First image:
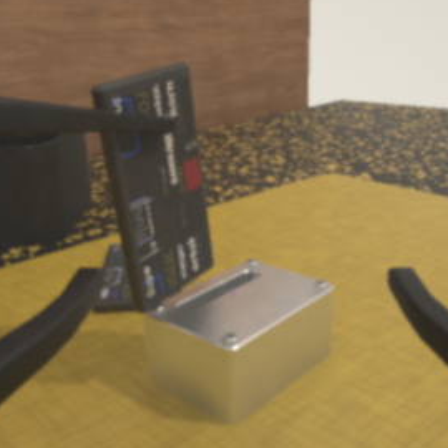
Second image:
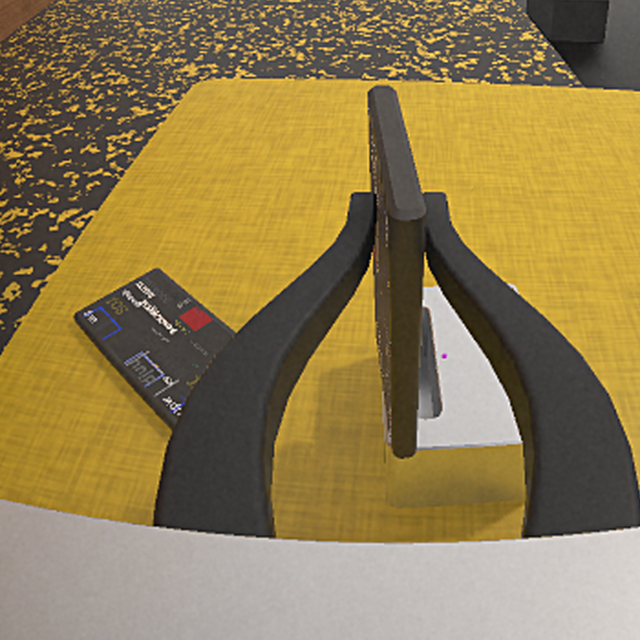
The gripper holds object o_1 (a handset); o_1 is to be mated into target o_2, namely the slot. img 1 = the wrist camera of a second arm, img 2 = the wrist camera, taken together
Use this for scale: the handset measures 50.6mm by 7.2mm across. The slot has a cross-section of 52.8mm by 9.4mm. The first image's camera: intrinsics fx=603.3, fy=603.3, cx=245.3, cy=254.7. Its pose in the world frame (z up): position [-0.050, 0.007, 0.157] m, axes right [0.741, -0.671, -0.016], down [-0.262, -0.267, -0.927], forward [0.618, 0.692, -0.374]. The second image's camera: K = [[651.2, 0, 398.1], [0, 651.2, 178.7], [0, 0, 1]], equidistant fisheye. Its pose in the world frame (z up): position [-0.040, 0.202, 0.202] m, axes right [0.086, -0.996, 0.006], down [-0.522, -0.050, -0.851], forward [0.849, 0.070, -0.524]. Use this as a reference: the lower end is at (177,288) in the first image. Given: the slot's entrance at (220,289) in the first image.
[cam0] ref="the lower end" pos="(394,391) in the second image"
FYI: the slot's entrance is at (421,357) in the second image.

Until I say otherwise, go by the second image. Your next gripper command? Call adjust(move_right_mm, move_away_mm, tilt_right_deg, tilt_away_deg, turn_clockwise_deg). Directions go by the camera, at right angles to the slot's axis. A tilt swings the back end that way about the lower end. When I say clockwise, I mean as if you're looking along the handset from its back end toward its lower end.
adjust(8.5, 19.1, 0, 6, 4)

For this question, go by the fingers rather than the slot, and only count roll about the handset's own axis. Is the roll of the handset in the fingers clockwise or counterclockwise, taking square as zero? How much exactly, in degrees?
7.3° counterclockwise
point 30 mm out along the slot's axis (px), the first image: (218,229)
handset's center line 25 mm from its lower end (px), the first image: (169,238)
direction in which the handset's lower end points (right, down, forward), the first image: [0.09, 0.89, 0.44]
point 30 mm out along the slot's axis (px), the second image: (424,292)
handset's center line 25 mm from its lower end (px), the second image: (394,343)
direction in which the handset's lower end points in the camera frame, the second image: [0.00, 0.79, 0.61]
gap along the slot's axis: 4 mm
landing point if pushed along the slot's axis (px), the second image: (394,399)
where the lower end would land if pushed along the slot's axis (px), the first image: (177,297)

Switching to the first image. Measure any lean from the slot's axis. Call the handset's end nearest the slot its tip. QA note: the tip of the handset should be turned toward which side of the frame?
Left
